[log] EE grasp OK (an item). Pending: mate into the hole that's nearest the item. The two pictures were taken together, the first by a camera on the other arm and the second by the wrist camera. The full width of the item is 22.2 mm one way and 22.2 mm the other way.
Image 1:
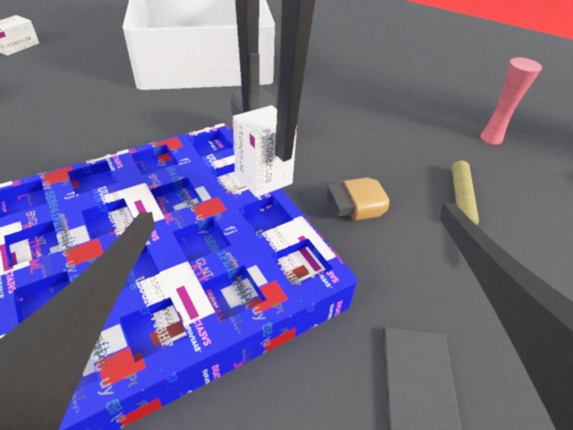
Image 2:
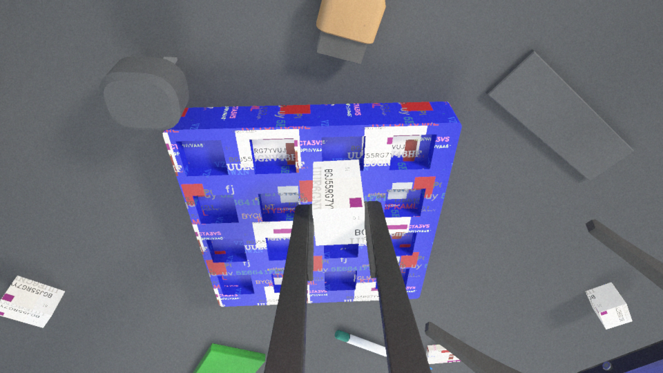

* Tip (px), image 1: (263, 178)
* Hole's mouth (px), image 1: (265, 214)
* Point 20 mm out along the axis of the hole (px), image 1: (265, 187)
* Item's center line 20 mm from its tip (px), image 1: (264, 147)
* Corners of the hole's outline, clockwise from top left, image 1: (237, 208), (273, 194), (294, 220), (256, 235)
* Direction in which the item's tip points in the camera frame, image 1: [-0.05, 0.73, 0.68]
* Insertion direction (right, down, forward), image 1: [-0.04, 0.70, 0.71]
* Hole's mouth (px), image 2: (343, 154)
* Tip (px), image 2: (336, 178)
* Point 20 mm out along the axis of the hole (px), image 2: (346, 177)
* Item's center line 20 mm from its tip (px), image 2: (338, 204)
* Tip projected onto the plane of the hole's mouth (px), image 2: (334, 153)
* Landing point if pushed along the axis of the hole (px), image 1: (263, 208)

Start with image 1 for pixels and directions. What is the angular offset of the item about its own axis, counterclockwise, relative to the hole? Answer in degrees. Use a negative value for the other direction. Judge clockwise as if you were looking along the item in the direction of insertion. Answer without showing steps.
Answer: 3

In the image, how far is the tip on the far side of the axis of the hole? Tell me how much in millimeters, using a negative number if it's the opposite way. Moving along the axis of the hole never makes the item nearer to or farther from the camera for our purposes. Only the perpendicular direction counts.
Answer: 4.9

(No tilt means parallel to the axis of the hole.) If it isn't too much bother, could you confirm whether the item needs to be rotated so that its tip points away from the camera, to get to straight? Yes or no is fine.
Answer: Yes

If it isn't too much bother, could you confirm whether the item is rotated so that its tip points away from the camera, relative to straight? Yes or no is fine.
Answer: No

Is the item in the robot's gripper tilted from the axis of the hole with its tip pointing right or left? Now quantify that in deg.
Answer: 1° left
